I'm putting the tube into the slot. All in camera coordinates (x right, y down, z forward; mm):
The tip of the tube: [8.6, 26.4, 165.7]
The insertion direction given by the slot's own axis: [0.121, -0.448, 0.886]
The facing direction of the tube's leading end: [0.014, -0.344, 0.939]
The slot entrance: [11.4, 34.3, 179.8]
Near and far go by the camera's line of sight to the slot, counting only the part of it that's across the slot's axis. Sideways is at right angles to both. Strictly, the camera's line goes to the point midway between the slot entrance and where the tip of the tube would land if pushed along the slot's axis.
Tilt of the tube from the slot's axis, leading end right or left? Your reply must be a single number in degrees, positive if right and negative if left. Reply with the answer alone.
-5.6
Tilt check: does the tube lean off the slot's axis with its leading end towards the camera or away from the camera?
Away
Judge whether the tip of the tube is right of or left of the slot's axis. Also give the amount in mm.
2.5 mm left
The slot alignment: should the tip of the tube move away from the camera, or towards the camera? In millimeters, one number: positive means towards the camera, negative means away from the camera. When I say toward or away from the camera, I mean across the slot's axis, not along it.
-13.2
